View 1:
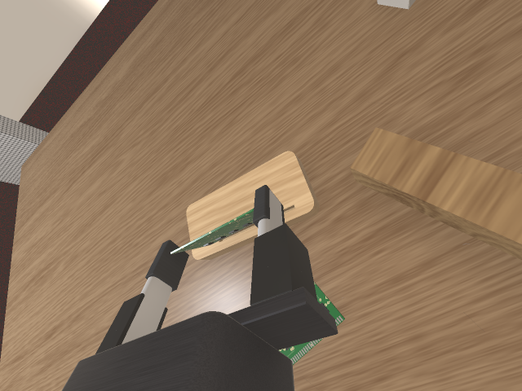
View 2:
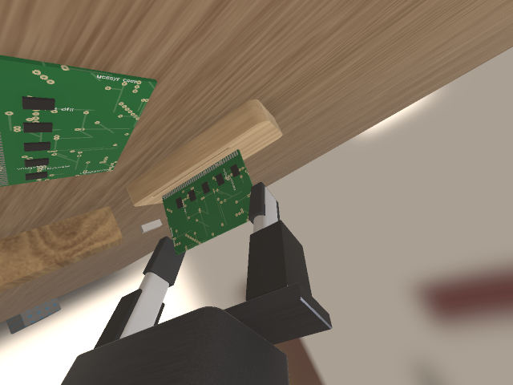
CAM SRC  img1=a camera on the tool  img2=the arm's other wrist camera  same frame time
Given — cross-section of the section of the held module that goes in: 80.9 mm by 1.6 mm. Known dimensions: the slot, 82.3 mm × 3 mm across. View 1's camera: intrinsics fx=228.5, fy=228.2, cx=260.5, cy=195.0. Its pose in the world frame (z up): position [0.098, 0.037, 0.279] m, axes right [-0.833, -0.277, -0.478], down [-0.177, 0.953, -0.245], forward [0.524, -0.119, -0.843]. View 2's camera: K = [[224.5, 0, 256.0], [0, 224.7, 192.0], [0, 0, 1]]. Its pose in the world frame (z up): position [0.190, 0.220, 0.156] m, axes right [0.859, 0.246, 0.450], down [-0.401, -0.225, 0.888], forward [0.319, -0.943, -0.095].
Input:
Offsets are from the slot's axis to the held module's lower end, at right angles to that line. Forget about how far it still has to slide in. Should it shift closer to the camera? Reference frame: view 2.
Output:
No
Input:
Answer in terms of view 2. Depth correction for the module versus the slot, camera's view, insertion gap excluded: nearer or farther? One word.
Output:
farther
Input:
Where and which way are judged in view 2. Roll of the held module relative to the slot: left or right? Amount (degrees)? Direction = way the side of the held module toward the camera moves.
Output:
left, 2°
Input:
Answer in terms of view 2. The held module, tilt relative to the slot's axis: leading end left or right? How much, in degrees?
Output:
right, 8°
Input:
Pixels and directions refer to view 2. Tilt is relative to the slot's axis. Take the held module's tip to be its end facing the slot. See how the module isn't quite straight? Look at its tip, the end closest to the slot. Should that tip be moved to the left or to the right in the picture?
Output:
Left
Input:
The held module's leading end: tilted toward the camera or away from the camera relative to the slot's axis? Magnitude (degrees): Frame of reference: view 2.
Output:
away, 10°
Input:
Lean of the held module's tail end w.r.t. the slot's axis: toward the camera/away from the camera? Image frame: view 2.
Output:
toward
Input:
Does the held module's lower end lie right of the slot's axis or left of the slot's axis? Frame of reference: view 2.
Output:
right
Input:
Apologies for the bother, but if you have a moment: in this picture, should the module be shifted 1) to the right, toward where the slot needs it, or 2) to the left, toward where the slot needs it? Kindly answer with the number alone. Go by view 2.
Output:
2
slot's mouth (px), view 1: [253, 224]
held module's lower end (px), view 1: [244, 226]
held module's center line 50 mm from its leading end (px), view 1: [213, 231]
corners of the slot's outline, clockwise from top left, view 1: [219, 238], [293, 205], [294, 208], [219, 241]
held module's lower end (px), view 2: [197, 174]
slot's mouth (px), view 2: [188, 174]
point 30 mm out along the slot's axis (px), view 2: [204, 207]
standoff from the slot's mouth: 4 mm
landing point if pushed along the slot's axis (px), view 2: [195, 169]
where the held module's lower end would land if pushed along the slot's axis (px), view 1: [247, 227]
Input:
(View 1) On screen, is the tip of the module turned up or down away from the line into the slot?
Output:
up
